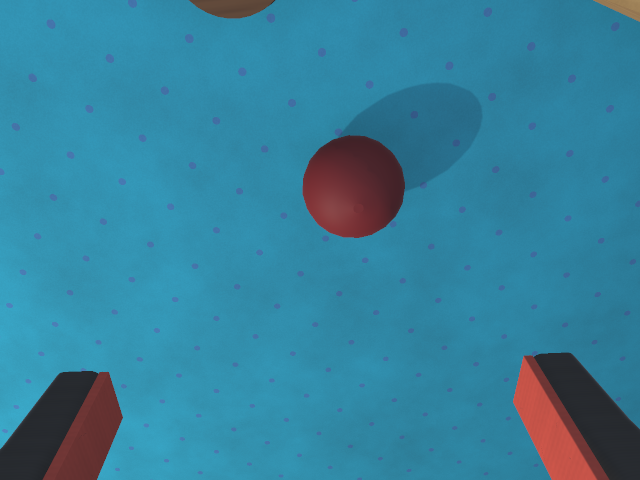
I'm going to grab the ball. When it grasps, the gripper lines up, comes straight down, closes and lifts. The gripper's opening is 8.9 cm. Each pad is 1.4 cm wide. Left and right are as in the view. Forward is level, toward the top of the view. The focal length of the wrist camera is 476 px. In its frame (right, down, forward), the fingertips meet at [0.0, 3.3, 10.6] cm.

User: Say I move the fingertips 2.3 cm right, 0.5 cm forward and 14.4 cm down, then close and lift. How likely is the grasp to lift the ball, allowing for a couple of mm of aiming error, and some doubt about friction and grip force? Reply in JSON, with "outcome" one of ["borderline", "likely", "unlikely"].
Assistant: {"outcome": "borderline"}

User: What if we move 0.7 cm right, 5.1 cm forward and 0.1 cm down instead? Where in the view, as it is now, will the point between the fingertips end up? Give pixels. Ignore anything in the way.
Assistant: [359, 164]

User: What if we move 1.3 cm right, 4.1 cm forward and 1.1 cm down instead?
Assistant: [382, 196]

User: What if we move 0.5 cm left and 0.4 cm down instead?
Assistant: [294, 372]

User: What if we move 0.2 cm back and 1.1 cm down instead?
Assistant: [317, 360]

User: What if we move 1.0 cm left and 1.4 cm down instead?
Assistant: [276, 346]

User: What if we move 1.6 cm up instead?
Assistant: [319, 447]

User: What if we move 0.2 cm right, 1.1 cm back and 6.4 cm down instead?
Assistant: [319, 273]
